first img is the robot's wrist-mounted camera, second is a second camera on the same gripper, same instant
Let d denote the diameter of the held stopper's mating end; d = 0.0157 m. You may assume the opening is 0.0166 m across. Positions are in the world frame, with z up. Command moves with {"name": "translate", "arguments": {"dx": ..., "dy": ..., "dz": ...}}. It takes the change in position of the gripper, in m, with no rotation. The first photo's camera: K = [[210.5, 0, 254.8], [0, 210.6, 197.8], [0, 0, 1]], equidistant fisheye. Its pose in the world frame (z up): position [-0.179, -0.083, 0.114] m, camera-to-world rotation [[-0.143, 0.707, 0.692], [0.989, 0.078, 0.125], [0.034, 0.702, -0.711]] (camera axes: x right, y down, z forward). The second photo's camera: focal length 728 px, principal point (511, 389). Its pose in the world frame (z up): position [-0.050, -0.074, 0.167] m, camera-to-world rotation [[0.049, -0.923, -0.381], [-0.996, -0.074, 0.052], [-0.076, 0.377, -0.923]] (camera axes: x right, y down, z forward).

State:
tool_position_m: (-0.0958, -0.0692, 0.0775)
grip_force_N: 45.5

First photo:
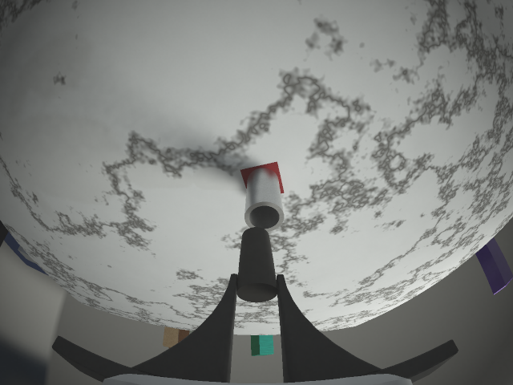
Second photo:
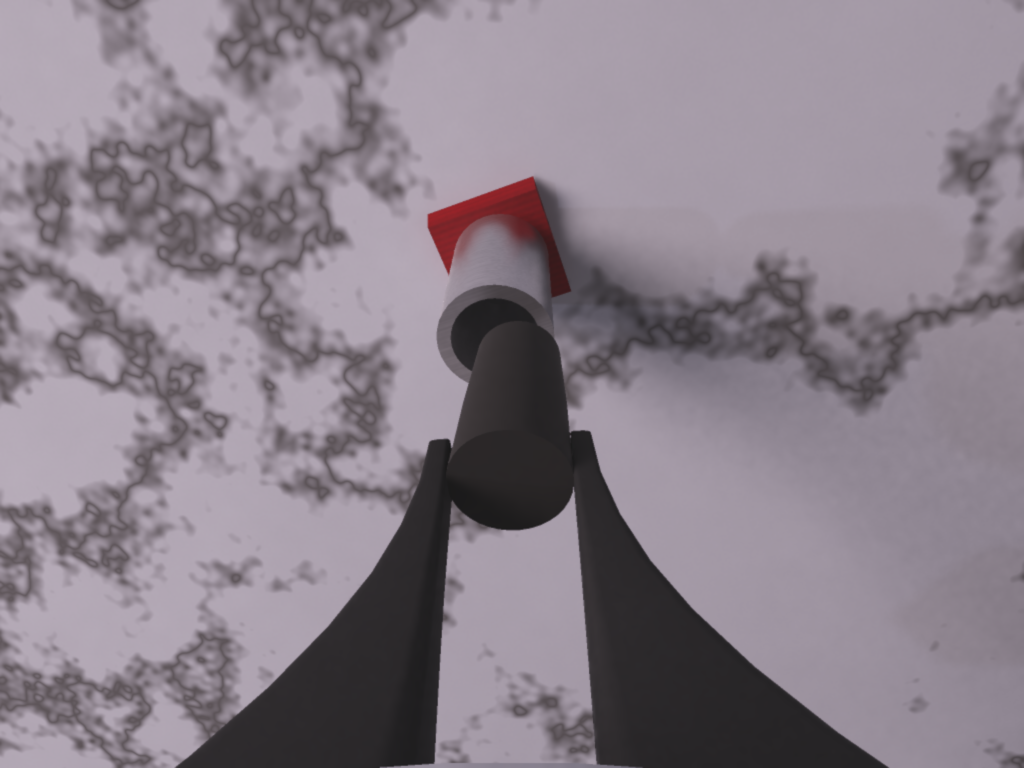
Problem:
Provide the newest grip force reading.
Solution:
45.5 N
